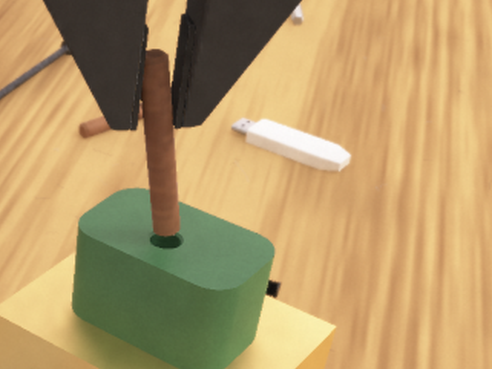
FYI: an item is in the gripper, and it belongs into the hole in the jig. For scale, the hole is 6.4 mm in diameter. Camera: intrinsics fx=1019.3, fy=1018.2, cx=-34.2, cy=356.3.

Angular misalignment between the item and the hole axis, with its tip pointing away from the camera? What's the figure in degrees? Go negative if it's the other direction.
3

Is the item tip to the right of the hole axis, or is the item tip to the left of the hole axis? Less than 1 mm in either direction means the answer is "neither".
neither

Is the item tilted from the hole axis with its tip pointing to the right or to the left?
Right

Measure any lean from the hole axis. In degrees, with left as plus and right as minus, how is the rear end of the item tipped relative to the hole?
+11°

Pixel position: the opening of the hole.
[165, 238]

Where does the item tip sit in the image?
[166, 231]

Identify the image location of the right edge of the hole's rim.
[181, 240]

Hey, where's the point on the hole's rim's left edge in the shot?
[150, 236]

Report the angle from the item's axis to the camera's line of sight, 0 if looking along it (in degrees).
55

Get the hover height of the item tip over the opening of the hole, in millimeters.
1.9

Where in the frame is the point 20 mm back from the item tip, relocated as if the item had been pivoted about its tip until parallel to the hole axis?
[179, 145]

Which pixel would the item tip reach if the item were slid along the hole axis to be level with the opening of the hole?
[165, 239]
